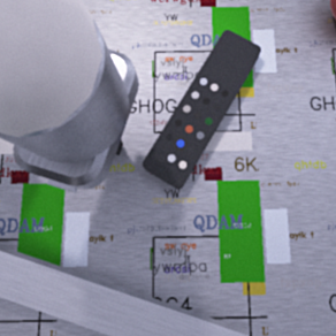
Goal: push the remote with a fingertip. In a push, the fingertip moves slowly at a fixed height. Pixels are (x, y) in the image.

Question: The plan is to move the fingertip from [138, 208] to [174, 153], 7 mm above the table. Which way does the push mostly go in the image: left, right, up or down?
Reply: up

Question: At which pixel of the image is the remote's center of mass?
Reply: [203, 107]

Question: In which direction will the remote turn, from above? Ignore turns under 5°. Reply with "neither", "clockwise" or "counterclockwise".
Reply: neither
